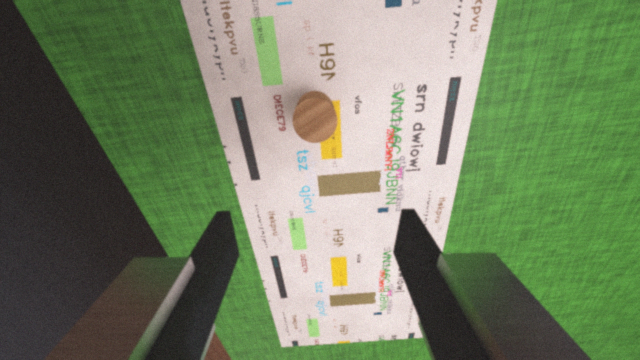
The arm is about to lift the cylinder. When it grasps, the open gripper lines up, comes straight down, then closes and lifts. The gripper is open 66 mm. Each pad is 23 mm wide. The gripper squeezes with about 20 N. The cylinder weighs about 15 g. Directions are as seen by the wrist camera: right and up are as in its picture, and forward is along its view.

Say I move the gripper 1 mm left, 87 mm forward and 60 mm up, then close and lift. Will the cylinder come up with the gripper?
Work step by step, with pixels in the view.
Open fingertips: (274, 130) and (359, 130)
Their height above the table: 13 mm
Way in: clear.
The fingers overlap it by 21 mm from their tips.
Width at the pads: 30 mm
Once gripped, the pads press on it head-on.
Weight: about 15 g
Center of mass: (314, 115), 9 mm horizontally from the middle of where it's gripped
The pads can hold that.
Answer: Yes

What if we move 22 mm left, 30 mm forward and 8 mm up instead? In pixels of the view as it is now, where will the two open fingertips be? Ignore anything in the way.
(214, 206) and (338, 205)

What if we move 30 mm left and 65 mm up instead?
(160, 73) and (323, 73)

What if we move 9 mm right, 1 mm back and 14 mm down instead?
(258, 269) and (420, 267)

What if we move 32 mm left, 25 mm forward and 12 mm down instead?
(190, 246) and (318, 244)
